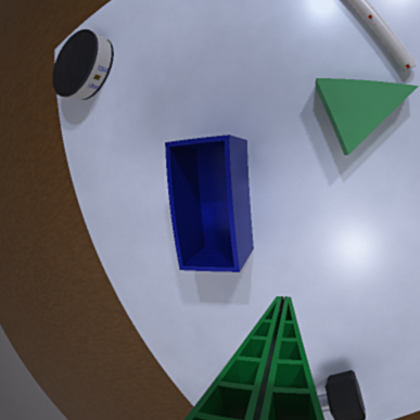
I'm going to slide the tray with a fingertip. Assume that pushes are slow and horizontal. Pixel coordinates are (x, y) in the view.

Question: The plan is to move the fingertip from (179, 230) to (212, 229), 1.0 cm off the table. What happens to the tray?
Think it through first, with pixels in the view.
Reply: In the view, it goes mostly right.
The center of mass is at (214, 200). Projected to the push's height, it's at (219, 198).
The push's line passes below the center of mass.
Pushing right, below the center of mass, turns it counterclockwise.
Answer: It slides, and turns counterclockwise by about 20° (seen from above).
